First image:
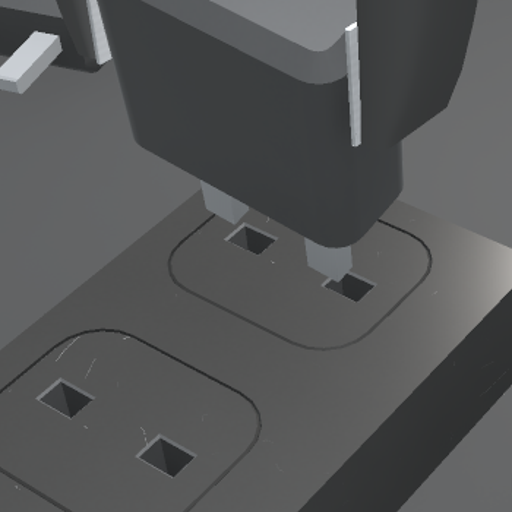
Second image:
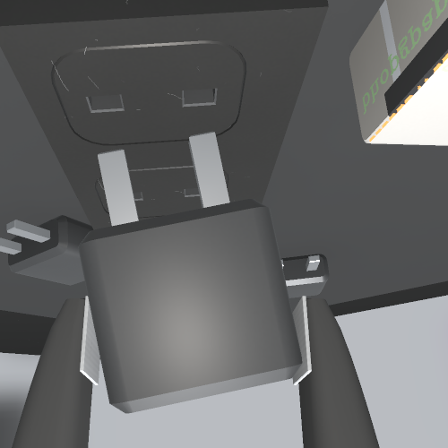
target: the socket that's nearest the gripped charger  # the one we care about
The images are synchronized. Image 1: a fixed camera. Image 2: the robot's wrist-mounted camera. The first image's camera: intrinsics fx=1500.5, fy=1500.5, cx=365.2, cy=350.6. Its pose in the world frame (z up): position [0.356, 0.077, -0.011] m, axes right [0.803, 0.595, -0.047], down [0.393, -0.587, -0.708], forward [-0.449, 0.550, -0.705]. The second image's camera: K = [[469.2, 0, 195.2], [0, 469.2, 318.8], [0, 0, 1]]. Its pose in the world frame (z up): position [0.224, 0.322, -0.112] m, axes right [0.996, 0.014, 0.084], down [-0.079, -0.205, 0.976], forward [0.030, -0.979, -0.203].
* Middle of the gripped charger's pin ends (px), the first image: [278, 239]
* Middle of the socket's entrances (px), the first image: [299, 261]
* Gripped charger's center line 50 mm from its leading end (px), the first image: [245, 25]
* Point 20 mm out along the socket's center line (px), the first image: [289, 171]
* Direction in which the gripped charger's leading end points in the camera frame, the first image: [0.04, 0.55, 0.84]
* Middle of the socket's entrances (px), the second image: [152, 100]
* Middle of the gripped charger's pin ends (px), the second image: [156, 144]
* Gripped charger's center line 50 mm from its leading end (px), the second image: [199, 348]
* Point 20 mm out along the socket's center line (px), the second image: [158, 178]
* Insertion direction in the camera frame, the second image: [-0.08, -0.98, 0.20]
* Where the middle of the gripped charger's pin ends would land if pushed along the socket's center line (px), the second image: [154, 113]
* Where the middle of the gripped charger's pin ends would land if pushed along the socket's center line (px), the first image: [282, 276]
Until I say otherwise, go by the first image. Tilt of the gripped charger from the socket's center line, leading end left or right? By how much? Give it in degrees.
Right, 1°
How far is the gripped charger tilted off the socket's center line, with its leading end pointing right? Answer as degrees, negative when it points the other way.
1
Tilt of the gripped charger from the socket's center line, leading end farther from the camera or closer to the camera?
Farther
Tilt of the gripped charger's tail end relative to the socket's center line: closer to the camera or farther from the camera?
Closer
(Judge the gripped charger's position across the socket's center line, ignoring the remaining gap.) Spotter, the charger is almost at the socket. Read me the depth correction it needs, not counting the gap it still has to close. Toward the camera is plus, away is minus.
-3.4 mm
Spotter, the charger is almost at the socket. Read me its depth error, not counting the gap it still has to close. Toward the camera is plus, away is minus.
+3.4 mm
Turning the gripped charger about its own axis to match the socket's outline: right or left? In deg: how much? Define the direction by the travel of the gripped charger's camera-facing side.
Left, 1°
